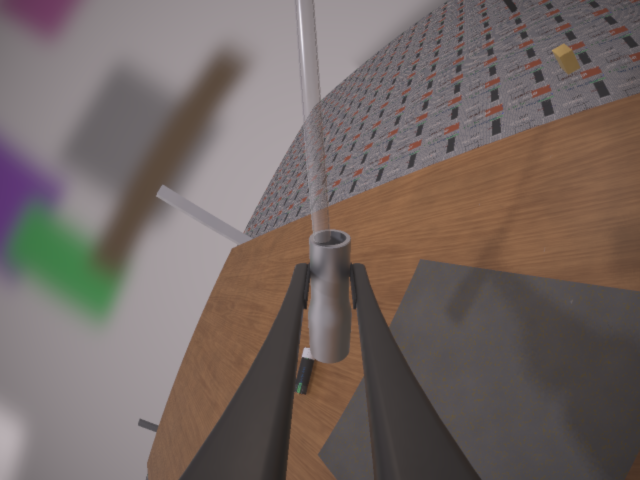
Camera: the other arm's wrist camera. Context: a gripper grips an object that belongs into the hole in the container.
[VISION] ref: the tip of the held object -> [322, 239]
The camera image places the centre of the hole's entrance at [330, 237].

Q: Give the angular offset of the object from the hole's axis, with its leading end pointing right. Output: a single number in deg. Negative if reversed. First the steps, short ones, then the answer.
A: Leading end at [322, 239]
50 mm back along its center line: [312, 120]
If it were straight, that would be at [321, 120]
The difference has a component of 8.7 px left
At about 2.64 px/mm, that's 8.7 / 2.64 = 3.3 mm
Its back end leans asin(3.3 / 50) = 4° that way, so its leading end points right
Final answer: 4
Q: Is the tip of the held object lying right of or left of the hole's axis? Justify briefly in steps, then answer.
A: Leading end at [322, 239], hole at [330, 237]
Gap along the axis ≈ 1.6 mm
Pushed straight in, it lands at [322, 242]
Its miss has a component of 7.9 px left
Scale that way ≈ 2.27 px/mm
Offset = 7.9 / 2.27 = 3.5 mm
Final answer: left
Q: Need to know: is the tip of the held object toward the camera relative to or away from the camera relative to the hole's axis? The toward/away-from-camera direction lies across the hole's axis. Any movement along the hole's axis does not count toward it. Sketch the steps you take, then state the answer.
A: Leading end at [322, 239], hole at [330, 237]
Gap along the axis ≈ 1.6 mm
Pushed straight in, it lands at [322, 242]
Its miss has a component of 4.7 px toward the camera
Scale that way ≈ 1.01 px/mm
Offset = 4.7 / 1.01 = 4.7 mm
Final answer: toward
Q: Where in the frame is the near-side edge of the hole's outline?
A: [330, 245]
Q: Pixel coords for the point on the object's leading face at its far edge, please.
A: [322, 235]
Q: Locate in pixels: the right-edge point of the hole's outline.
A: [346, 237]
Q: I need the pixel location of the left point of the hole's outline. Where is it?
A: [314, 237]
